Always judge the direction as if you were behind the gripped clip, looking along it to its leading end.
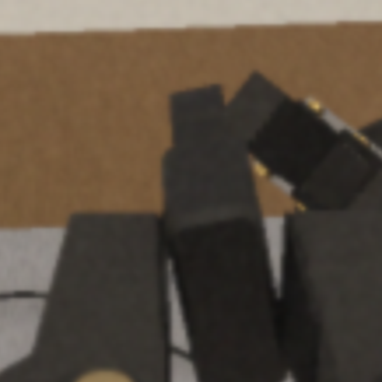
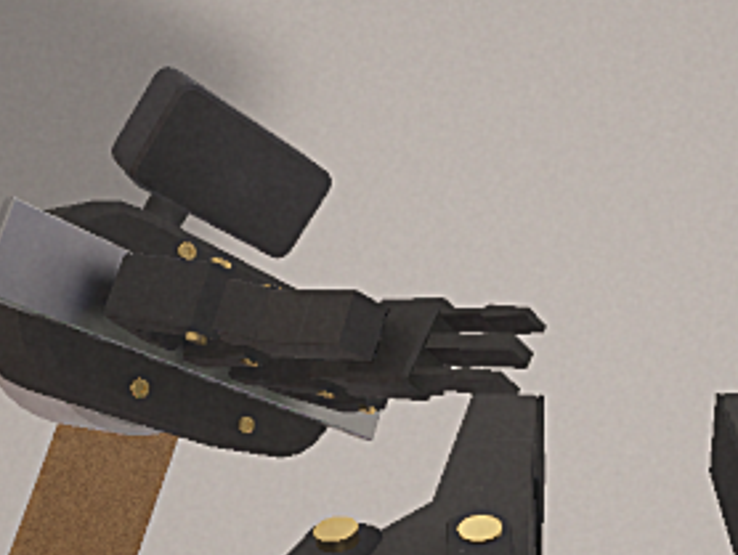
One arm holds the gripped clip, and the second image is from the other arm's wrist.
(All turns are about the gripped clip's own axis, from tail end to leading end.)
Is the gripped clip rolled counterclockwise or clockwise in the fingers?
counterclockwise
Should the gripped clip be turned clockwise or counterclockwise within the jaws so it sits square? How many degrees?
clockwise, 12 degrees
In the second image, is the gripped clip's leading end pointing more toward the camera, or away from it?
toward
